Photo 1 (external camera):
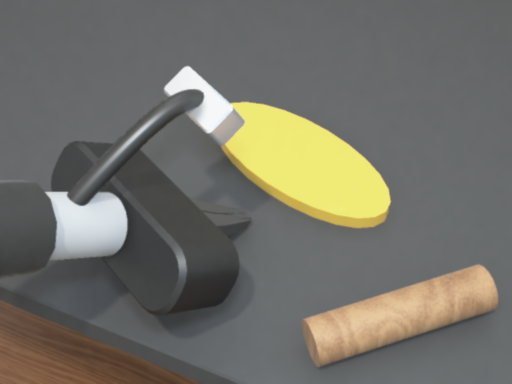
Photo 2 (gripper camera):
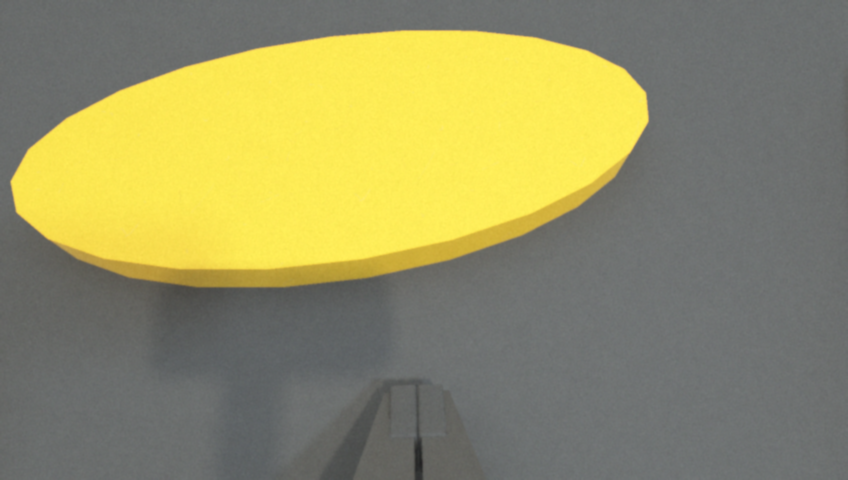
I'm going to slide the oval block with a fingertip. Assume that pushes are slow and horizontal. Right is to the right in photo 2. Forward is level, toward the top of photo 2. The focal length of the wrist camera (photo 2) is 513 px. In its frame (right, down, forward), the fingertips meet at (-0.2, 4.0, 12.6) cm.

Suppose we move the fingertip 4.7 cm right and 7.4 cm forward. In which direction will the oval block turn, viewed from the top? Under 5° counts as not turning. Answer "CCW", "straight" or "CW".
CCW
